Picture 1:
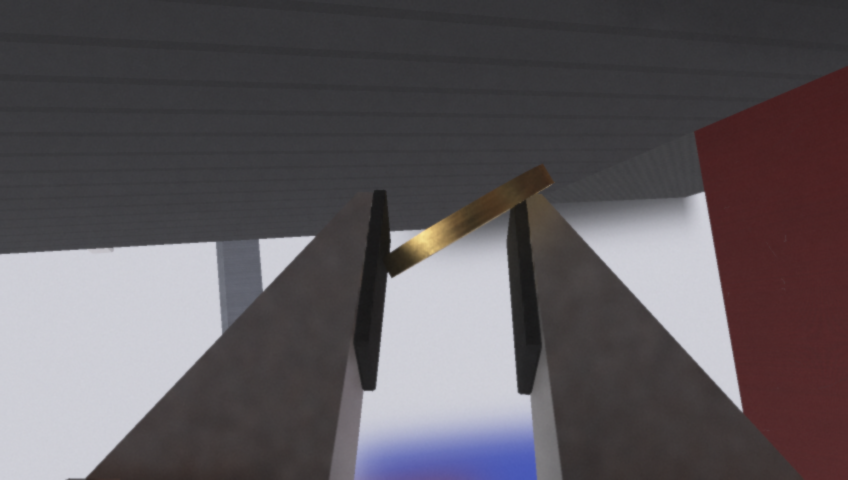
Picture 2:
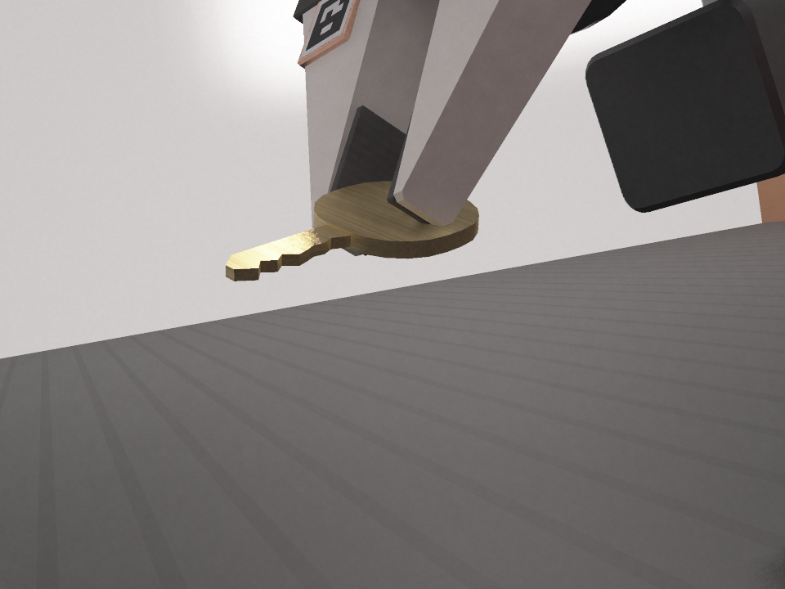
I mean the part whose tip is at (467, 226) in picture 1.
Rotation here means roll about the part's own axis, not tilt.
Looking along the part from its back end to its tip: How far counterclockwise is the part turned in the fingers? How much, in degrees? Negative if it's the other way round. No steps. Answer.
31
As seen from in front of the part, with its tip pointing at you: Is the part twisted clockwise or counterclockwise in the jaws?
clockwise
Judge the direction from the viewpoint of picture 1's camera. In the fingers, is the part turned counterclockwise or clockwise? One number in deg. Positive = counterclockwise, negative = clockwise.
31
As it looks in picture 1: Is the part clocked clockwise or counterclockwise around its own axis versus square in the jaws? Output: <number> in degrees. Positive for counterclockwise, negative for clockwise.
31
